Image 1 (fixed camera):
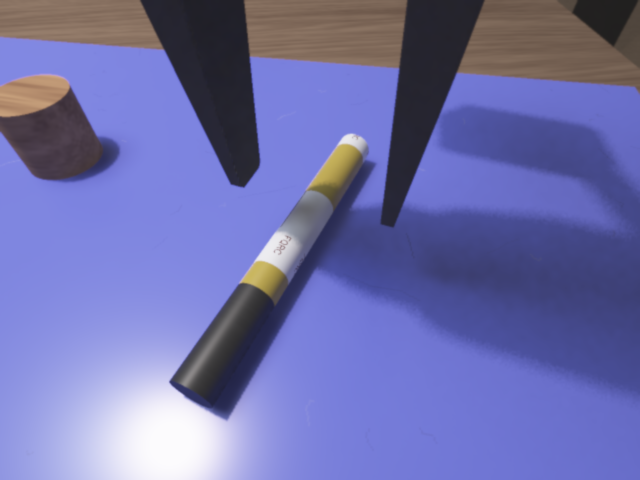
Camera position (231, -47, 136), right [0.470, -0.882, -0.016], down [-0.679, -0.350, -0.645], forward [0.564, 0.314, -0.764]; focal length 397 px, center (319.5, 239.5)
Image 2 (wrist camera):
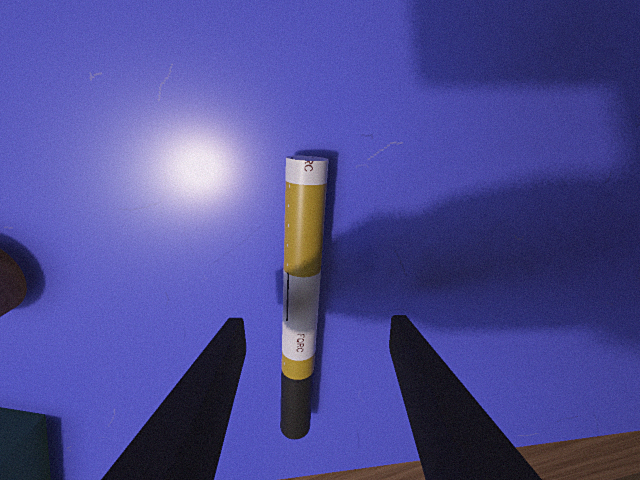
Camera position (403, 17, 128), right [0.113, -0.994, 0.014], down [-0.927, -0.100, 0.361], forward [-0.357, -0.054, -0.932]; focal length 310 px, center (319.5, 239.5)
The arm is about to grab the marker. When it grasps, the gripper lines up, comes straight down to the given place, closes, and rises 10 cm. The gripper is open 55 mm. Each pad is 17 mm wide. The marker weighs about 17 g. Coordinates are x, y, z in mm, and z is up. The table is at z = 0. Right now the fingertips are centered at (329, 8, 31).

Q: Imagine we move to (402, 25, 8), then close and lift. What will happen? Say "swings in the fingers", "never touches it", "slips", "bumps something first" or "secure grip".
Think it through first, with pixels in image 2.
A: Open fingertips: (216, 120) and (369, 119)
Their height above the table: 8 mm
Way in: clear.
Between the pads: nothing. They close 5 mm to the side of it.
Answer: never touches it

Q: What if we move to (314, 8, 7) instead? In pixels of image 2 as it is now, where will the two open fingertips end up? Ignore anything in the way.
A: (254, 326) and (372, 325)

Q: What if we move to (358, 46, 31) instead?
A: (136, 252) and (298, 250)

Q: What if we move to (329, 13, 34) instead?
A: (230, 337) and (378, 334)

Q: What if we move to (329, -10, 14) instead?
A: (294, 311) and (421, 309)

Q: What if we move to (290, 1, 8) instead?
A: (267, 368) and (379, 367)
